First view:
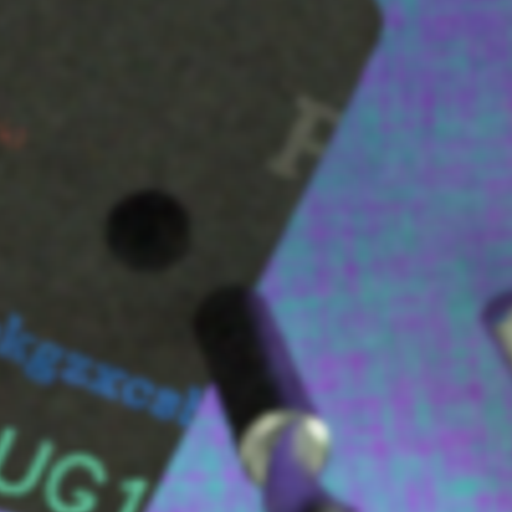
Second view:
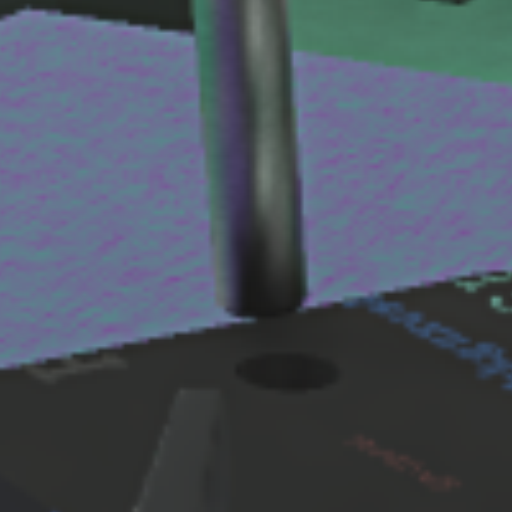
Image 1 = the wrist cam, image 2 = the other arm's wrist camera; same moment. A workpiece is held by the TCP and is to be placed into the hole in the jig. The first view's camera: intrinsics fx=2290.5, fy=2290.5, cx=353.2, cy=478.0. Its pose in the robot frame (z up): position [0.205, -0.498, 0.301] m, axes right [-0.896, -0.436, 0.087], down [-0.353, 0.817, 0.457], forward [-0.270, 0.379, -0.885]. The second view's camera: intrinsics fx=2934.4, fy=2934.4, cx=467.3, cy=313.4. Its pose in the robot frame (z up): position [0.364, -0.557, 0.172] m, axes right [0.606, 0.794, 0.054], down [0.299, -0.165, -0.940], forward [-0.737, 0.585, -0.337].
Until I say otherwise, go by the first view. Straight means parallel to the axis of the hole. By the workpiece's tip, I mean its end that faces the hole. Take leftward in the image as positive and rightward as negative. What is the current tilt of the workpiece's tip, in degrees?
6°
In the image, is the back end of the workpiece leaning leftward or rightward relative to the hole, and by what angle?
Rightward, 6°
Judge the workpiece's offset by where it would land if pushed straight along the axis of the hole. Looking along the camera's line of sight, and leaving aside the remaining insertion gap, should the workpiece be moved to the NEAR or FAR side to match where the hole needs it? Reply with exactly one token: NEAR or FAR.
NEAR
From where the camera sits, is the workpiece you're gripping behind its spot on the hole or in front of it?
Behind
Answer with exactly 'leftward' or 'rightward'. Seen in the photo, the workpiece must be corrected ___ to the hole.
leftward
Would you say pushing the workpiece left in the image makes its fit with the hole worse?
No
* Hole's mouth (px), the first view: [149, 232]
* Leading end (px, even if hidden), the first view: [232, 319]
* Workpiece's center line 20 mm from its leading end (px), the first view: [263, 399]
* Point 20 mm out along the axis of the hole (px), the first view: [151, 309]
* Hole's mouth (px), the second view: [288, 371]
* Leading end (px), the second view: [263, 307]
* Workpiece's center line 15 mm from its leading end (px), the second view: [251, 146]
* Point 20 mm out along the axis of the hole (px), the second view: [296, 150]
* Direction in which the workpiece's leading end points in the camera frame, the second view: [0.05, 0.95, 0.30]
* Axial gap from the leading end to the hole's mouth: 1.5 mm
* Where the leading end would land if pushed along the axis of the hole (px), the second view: [262, 322]
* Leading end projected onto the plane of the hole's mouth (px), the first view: [231, 314]
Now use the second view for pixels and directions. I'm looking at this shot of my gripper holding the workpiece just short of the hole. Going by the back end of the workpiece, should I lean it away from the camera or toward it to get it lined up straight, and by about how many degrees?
Toward the camera, 3°
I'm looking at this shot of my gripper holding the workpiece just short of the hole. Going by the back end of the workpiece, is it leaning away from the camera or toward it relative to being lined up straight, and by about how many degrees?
Away from the camera, 3°
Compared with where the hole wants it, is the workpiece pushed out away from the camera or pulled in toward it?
Pushed out
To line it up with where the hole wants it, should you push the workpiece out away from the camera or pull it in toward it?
Pull in
